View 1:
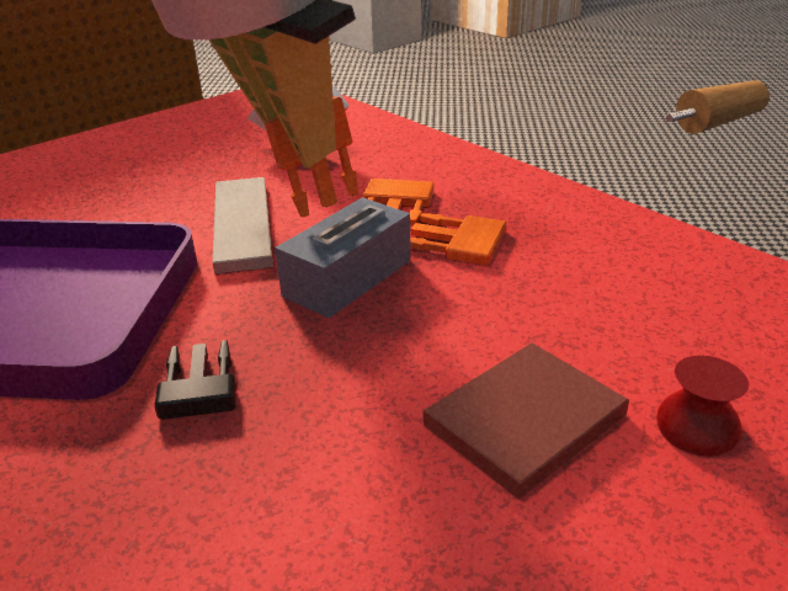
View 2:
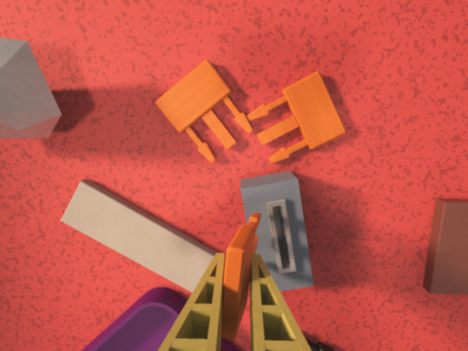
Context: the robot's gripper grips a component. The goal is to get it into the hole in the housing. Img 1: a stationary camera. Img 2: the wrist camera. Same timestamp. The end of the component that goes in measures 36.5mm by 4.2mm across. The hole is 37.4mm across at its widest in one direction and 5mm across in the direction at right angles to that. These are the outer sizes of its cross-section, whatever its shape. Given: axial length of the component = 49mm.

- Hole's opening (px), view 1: [349, 223]
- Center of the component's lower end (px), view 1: [329, 204]
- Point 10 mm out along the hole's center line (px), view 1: [348, 204]
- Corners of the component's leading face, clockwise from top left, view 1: [299, 216], [354, 192], [359, 193], [303, 217]
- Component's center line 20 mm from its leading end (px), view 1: [319, 166]
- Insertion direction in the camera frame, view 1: [0.02, 0.83, 0.56]
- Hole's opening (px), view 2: [281, 238]
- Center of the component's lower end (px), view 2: [254, 240]
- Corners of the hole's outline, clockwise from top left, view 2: [271, 206], [281, 205], [291, 268], [282, 269]
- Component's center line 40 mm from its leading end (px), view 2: [236, 283]
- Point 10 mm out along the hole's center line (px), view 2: [284, 245]
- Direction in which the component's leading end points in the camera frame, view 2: [0.23, -0.24, 0.94]
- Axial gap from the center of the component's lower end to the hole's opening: 4.3 mm
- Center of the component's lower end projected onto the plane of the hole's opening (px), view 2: [253, 237]
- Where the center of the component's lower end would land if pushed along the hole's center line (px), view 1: [330, 212]
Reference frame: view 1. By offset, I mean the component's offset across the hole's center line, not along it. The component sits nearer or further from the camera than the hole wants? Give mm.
Further, 12.6 mm.
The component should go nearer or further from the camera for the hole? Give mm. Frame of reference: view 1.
Nearer, 12.6 mm.
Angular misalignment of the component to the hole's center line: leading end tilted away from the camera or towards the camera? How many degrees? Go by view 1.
Towards, 9 degrees
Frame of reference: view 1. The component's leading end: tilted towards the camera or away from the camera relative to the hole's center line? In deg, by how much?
Towards, 9 degrees
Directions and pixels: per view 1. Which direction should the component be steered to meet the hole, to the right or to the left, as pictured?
It should be steered to the right.
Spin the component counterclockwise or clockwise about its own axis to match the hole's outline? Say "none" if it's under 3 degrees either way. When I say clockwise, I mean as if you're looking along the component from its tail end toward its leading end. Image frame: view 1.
Counterclockwise
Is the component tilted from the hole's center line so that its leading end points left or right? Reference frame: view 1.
Right
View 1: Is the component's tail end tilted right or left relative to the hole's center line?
Left
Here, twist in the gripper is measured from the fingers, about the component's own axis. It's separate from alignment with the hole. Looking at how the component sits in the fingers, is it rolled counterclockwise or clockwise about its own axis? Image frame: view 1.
Clockwise
